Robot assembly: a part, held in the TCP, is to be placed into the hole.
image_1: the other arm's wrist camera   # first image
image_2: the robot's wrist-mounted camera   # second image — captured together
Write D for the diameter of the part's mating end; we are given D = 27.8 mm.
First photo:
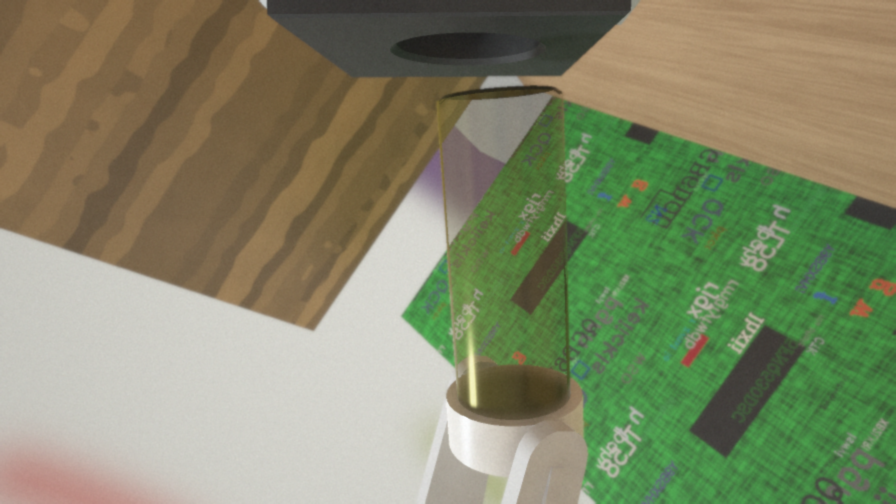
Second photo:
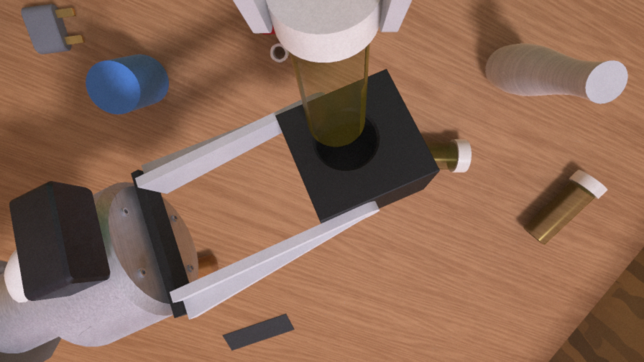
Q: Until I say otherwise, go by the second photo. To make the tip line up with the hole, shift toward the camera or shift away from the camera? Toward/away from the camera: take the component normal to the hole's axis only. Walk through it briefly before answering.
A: The second photo: tip at [336, 121], hole at [345, 138]
The first photo: tip at [498, 93], hole at [467, 51]
Let g be the gap along the axis, d the offset away from the second photo's camera, and s the offset to the right in the second photo
s ≈ -4.1 mm
In the second photo it looks 8.5 mm out along the axis: 0.35 g + 0.94 d + 0.03 s = 8.5
In the first photo it looks 8.7 mm out along the axis: 0.98 g + 0.07 d + 0.18 s = 8.7
Solving: g = 9.2 mm, d = 5.7 mm
So: toward
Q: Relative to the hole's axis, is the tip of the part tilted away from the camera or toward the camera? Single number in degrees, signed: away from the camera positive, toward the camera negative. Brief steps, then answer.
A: If it were straight, the part would be seen about 23° from end-on
It's seen about 27° from end-on
Its back end leans 27 - 23 = 4° away from the camera, so its tip points toward the camera
So: -4
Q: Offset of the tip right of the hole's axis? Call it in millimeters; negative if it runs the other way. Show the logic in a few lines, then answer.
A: Tip at [336, 121], hole at [345, 138]
Gap along the axis ≈ 9.2 mm
Pushed straight in, it lands at [337, 128]
Its miss has a component of 8.2 px left
Scale that way ≈ 1.97 px/mm
Offset = 8.2 / 1.97 = 4.2 mm
So: -4.2
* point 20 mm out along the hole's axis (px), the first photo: [467, 143]
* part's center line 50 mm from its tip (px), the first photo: [509, 310]
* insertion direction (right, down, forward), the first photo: [0.00, -0.98, -0.17]
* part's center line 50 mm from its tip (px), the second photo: [330, 58]
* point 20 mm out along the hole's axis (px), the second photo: [345, 123]
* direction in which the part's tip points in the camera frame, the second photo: [0.08, 0.30, 0.95]
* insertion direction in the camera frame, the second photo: [0.07, 0.23, 0.97]
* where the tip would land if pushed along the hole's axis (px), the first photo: [499, 49]
